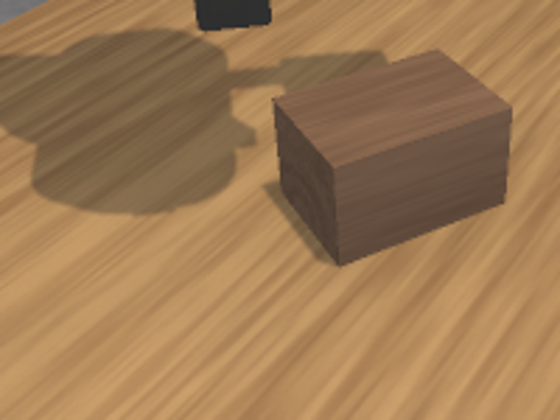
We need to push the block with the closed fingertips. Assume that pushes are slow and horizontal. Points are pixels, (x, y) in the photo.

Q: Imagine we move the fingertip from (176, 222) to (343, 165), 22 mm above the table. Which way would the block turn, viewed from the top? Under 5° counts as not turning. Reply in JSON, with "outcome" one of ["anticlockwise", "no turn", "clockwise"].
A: {"outcome": "no turn"}
